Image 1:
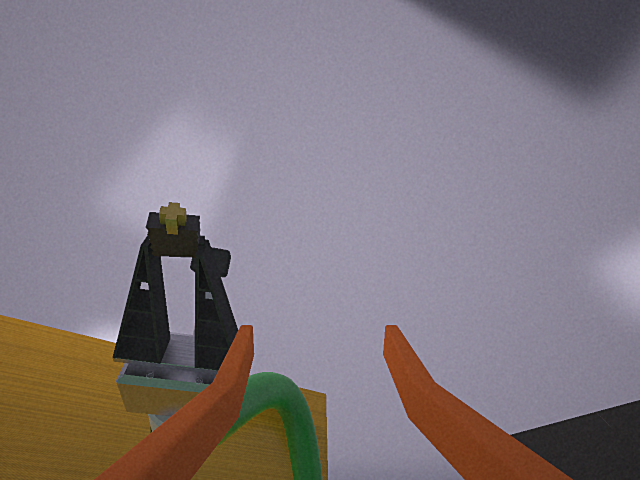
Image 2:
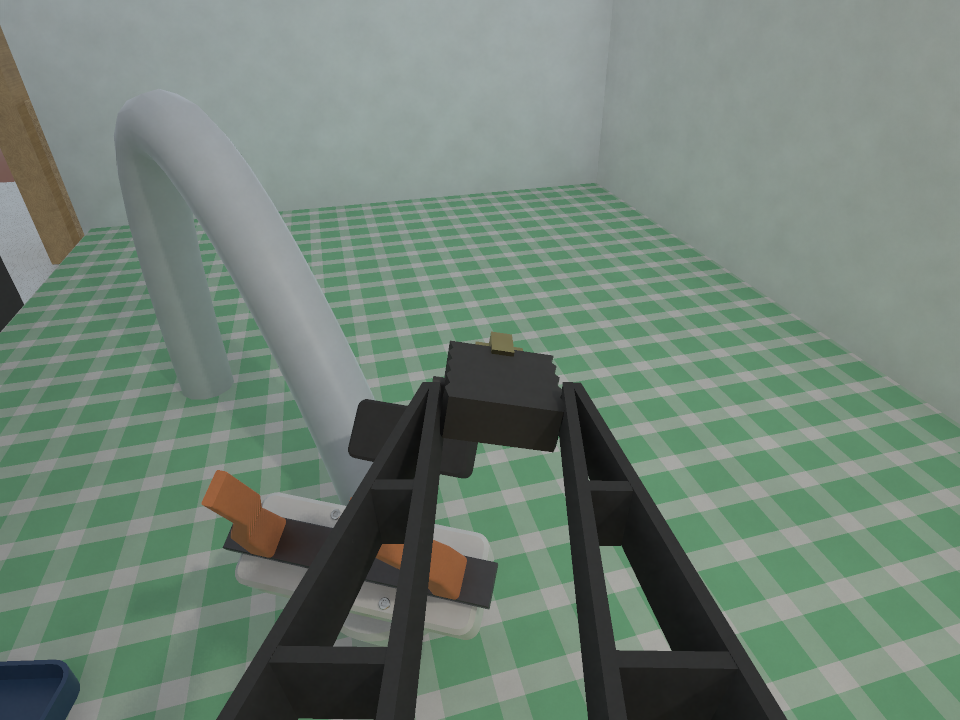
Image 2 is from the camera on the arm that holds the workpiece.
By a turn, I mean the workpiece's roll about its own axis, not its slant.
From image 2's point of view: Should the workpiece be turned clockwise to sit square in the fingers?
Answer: No
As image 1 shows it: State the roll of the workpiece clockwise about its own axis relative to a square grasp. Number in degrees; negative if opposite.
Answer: -10
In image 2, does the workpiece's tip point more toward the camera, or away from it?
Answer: Away
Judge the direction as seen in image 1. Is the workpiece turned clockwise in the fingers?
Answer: No
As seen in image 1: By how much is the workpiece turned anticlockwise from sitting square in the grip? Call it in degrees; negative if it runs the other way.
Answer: +10
